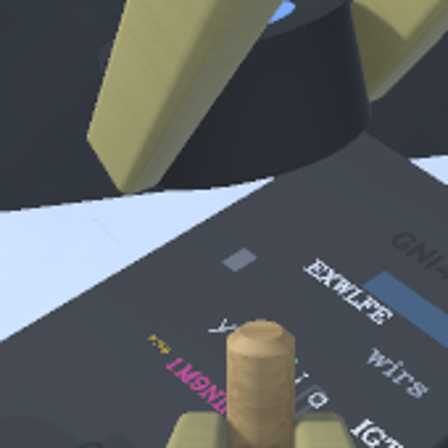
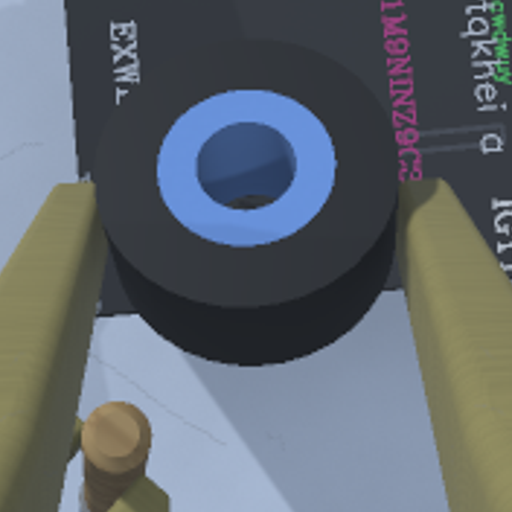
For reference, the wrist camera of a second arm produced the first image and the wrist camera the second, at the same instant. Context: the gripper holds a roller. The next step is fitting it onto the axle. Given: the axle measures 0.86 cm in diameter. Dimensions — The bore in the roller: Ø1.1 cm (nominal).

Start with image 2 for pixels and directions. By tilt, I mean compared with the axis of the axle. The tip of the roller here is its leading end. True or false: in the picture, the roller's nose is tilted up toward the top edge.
False

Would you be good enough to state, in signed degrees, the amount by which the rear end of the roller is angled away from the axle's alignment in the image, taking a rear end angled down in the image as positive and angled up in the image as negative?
-10°

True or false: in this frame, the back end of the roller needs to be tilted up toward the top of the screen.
False

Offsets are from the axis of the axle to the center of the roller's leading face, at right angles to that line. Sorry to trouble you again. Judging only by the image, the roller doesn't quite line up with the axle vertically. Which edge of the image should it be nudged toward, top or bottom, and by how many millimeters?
Bottom, 21 mm

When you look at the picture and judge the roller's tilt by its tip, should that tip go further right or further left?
The tip should go further left.

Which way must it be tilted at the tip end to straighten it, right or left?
left

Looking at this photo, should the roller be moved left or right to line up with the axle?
It should be moved left.
